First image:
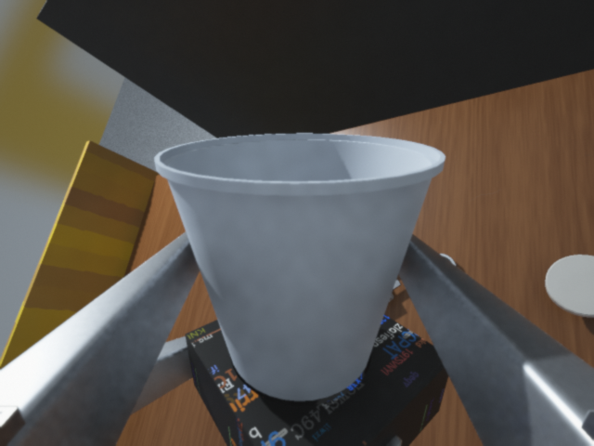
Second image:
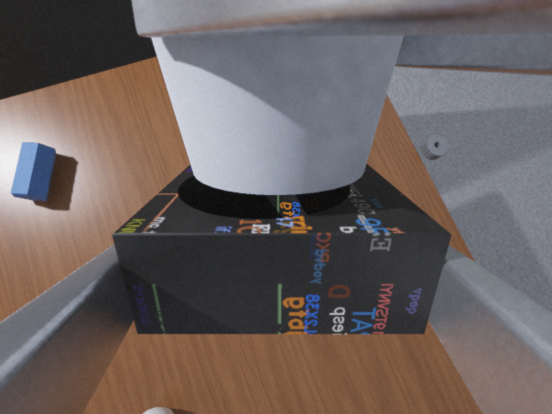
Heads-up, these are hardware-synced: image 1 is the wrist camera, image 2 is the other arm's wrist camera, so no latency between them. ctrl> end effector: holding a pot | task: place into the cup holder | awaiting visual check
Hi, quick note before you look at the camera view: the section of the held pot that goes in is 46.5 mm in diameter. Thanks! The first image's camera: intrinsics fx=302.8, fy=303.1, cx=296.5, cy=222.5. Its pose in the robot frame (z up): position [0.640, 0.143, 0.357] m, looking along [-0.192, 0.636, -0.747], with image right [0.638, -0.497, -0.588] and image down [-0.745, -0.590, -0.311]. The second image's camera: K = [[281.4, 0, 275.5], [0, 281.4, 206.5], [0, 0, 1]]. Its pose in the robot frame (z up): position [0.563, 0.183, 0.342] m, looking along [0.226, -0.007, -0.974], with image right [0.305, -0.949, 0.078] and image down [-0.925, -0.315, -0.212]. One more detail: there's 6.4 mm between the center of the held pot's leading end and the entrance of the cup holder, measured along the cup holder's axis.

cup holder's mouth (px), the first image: x=300, y=340
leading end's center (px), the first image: x=300, y=337
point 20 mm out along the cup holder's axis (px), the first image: x=301, y=295
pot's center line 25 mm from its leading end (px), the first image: x=299, y=274
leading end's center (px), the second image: x=278, y=165
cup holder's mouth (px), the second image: x=265, y=183
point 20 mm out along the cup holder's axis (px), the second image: x=263, y=114
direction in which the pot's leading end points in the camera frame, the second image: [0.01, 0.92, 0.39]
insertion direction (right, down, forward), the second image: [0.00, 0.92, 0.39]
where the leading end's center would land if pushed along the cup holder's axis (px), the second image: x=278, y=187
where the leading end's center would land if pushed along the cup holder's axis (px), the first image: x=299, y=351
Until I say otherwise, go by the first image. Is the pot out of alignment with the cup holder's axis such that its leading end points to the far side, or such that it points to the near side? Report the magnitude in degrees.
0 degrees
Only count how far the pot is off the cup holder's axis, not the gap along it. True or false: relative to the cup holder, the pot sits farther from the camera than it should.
False
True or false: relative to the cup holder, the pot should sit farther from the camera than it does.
True
